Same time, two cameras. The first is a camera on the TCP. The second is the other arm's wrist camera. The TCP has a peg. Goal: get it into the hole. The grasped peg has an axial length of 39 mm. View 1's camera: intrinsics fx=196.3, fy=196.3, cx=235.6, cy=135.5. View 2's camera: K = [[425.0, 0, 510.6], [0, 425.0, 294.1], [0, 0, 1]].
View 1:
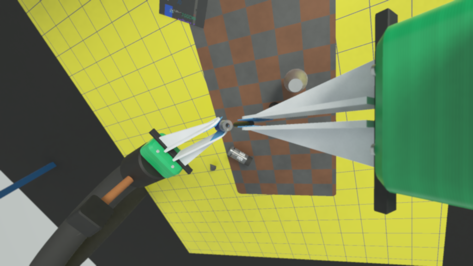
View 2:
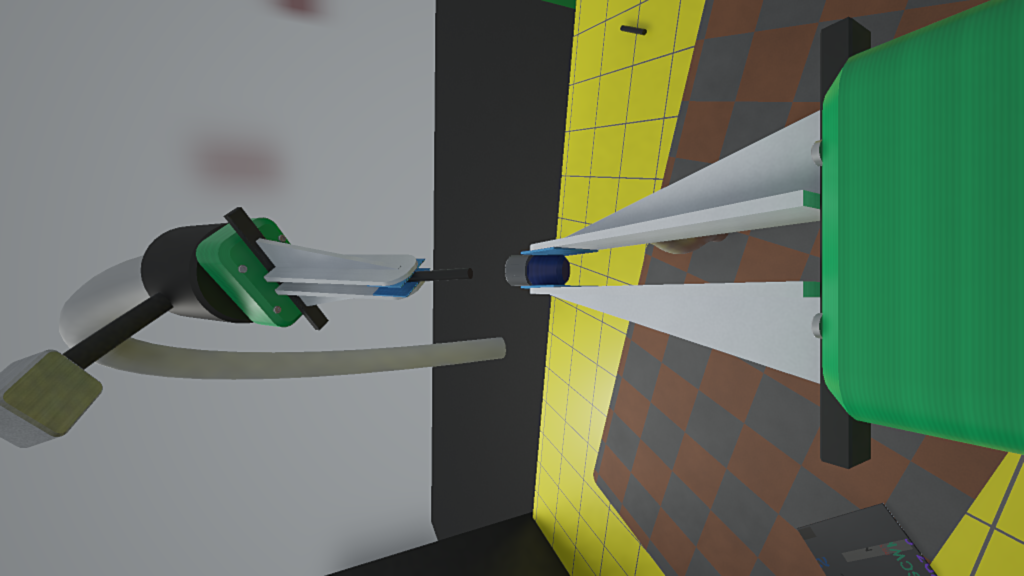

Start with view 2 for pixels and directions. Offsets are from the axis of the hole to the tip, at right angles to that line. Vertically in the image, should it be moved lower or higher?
Higher
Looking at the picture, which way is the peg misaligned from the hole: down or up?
Down
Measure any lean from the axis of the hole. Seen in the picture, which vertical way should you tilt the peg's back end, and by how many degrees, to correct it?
Up, 3.1°
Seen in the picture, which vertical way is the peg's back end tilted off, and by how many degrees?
Down, 3.1°
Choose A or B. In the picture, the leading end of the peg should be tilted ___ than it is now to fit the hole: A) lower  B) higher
A
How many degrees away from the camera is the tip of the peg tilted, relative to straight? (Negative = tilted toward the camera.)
5.4°
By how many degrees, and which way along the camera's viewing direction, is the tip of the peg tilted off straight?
5.4° away from the camera
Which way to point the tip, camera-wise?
Toward the camera.
